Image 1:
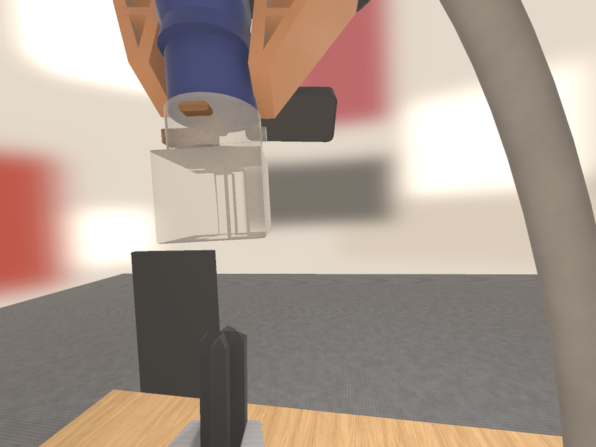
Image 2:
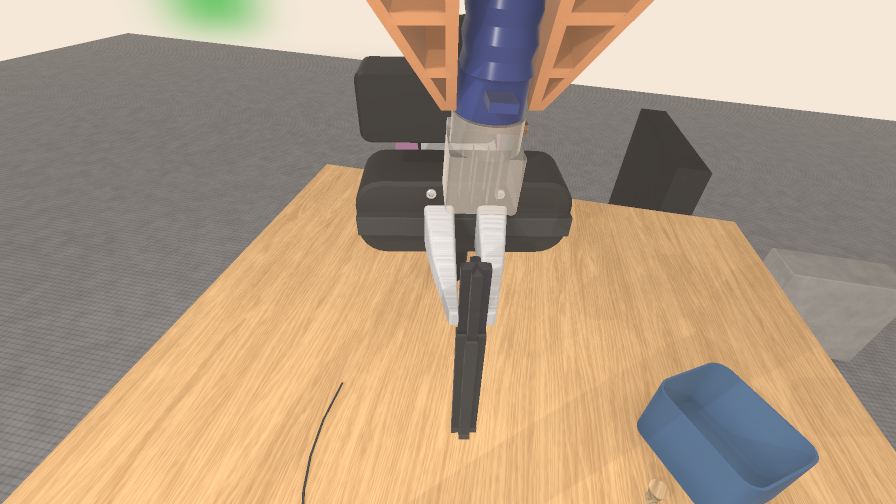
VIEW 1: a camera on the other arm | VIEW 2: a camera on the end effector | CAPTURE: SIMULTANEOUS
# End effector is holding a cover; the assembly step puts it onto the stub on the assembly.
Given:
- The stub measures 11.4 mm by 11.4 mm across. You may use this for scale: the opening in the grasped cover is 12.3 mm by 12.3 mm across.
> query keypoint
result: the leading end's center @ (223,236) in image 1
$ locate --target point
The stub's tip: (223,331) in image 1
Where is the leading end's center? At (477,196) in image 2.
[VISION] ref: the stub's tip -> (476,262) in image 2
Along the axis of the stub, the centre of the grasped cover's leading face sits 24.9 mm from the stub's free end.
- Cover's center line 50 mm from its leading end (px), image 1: (209,24)
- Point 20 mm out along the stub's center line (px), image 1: (223,254)
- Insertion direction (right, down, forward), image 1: [0.00, 1.00, 0.03]
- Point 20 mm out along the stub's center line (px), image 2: (480,215)
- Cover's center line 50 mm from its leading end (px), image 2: (500,26)
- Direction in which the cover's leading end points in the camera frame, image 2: [-0.07, 0.79, 0.61]
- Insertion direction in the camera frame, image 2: [-0.02, 0.79, 0.61]
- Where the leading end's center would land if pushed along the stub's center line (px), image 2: (472,255)
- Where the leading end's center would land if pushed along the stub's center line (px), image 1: (224,337)
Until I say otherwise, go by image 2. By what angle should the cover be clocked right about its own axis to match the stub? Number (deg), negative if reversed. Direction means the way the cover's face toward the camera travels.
-2
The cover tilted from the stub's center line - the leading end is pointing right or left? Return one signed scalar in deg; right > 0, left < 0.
-3
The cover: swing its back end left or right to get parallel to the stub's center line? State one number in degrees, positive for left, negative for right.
+3
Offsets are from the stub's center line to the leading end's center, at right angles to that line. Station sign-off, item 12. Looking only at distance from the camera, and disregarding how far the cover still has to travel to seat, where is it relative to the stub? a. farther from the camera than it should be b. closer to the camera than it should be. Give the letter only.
a
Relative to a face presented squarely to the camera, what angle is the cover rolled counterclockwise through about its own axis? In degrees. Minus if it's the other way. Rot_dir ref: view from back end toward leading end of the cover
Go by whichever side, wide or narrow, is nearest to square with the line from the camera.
+10
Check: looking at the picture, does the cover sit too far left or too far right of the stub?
Too far left
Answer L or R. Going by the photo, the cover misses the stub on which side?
L
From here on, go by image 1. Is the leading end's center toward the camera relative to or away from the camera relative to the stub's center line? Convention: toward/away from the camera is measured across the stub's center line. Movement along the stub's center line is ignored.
Toward
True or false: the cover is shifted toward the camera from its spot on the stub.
True
